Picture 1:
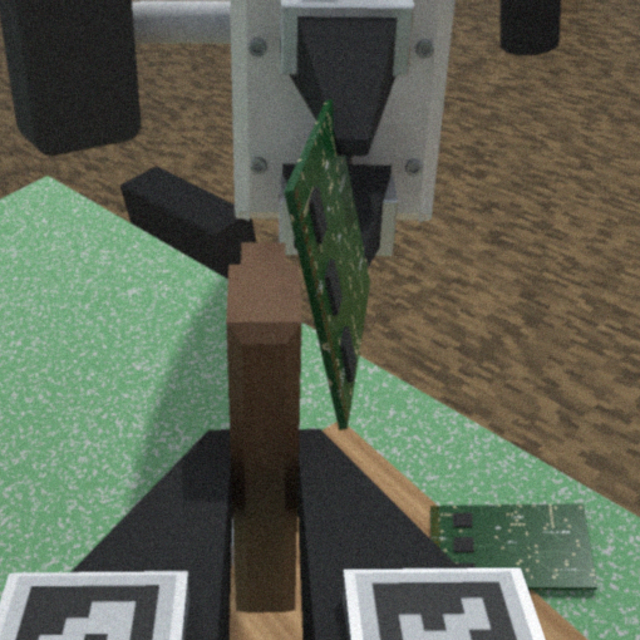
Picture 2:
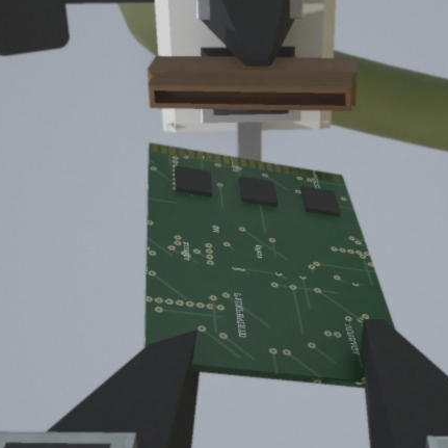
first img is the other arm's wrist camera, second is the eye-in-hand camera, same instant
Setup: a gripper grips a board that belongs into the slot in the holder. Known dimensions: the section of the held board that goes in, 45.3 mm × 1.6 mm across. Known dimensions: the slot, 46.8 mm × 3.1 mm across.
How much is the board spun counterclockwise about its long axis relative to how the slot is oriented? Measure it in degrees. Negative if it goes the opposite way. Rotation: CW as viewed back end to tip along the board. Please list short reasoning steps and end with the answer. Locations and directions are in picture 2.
Across its tip, its midline runs from [150, 145] to [339, 177]
Matched to the slot, that would run from [149, 166] to [344, 157]
So it's rolled about 14° clockwise
Final answer: -14

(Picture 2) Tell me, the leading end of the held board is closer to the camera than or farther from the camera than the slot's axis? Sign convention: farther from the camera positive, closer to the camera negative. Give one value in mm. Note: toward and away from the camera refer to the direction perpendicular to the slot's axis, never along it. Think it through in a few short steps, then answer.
Picture 2: tip at [247, 161], slot at [249, 98]
Picture 1: tip at [317, 317], slot at [264, 383]
Let g be the gap along the axis, d the offset away from picture 2's camera, and s the offset to the right in picture 2
s ≈ 2.2 mm
In picture 2 it looks 14.0 mm out along the axis: 0.29 g + 0.96 d - 0.02 s = 14.0
In picture 1 it looks 11.1 mm out along the axis: 0.61 g + 0.15 d - 0.78 s = 11.1
Solving: g = 18.8 mm, d = 8.9 mm
Final answer: 8.9

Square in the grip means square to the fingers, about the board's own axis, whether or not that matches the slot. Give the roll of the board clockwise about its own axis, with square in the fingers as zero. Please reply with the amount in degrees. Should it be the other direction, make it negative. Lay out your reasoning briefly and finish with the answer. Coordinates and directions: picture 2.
Across its tip, its midline runs from [150, 145] to [339, 177]
Square in the fingers, that would run from [149, 167] to [344, 156]
So it's rolled about 14° clockwise
Final answer: 14

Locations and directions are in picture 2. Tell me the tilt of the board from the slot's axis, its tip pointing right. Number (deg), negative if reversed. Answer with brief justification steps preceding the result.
Tip at [247, 161]
50 mm back along its center line: [272, 304]
If it were straight, that would be at [230, 266]
The difference has a component of 49.2 px right
At about 5.67 px/mm, that's 49.2 / 5.67 = 8.7 mm
Its back end leans asin(8.7 / 50) = 10° that way, so its tip points left
Final answer: -10

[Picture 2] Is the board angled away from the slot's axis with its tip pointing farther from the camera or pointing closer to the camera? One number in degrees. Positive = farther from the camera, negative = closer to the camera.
-8
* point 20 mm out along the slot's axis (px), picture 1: [263, 311]
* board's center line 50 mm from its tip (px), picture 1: [342, 220]
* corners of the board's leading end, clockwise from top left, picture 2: [150, 142], [340, 174], [338, 179], [149, 148]
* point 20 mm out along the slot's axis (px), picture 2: [244, 124]
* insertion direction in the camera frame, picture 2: [0.03, -0.49, 0.87]
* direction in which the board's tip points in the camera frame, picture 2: [-0.12, -0.63, 0.77]
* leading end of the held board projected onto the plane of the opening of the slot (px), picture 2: [252, 134]
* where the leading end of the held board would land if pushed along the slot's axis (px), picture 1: [323, 386]

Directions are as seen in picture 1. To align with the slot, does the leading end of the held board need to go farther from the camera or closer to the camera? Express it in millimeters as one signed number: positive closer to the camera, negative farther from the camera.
1.0

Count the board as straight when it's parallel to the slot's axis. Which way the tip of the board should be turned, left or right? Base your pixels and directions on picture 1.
It should be turned to the right.

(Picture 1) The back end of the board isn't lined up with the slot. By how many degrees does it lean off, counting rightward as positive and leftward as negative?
+9°
